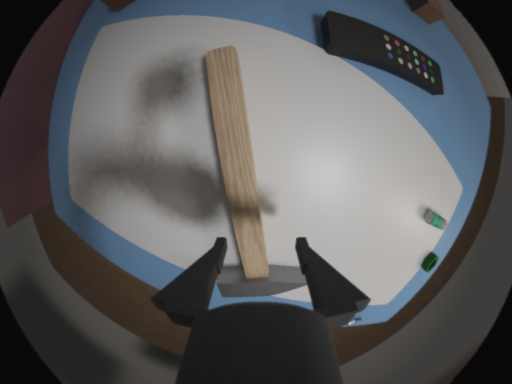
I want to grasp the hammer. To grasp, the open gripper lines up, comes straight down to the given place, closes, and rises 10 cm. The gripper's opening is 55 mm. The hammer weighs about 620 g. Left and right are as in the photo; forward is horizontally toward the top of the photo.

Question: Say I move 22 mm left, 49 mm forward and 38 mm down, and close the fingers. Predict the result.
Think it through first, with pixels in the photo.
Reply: Open fingertips: (208, 172) and (268, 172)
Their height above the table: 7 mm
Way in: clear.
The fingers overlap it by 15 mm from their tips.
Width at the pads: 26 mm
Once gripped, the pads press on it about 10° from head-on.
Weight: about 620 g
Center of mass: (254, 272), 116 mm horizontally from the middle of where it's gripped
That's more twist than the pads can resist.
Answer: It swings in the fingers, since they grip too far from its center of mass.

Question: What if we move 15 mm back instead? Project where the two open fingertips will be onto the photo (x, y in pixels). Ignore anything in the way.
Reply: (228, 256) and (293, 256)

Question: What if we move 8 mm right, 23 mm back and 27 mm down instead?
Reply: (242, 245) and (296, 244)

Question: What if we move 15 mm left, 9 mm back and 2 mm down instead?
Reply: (212, 248) and (276, 249)

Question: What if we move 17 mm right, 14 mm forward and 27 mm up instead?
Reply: (244, 251) and (329, 248)
